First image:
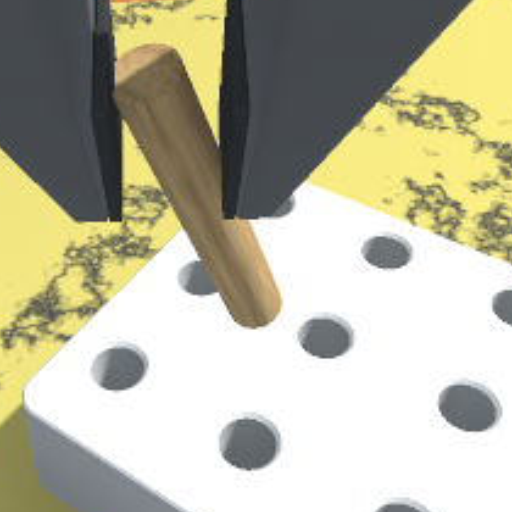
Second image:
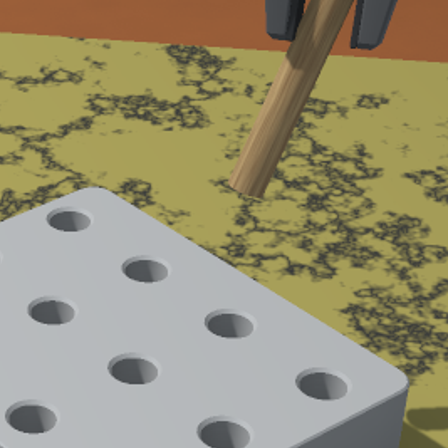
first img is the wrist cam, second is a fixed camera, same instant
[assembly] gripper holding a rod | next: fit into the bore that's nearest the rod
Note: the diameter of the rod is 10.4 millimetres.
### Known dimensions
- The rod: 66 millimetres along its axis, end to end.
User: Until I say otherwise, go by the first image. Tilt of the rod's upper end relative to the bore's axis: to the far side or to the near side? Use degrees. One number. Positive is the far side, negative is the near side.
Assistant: -17
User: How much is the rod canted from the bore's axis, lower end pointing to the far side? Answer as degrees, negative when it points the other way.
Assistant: 17
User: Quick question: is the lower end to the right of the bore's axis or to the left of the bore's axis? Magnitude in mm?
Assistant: 0.2 mm left
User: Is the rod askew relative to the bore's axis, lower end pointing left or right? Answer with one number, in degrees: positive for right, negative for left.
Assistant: 14
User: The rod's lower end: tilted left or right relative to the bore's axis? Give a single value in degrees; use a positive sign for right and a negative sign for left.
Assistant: 14
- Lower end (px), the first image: [255, 303]
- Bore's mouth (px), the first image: [247, 440]
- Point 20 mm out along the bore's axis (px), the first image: [251, 384]
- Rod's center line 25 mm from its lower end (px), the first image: [222, 235]
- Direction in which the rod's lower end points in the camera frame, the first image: [0.29, 0.58, 0.77]
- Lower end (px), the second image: [245, 188]
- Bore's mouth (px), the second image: [230, 323]
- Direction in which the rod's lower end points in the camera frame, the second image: [-0.30, 0.84, 0.45]
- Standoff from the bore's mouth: 45.2 mm
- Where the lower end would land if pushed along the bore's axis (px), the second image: [232, 322]
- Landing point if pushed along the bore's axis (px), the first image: [246, 443]
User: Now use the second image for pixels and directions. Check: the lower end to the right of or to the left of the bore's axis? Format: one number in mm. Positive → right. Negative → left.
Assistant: 0.4
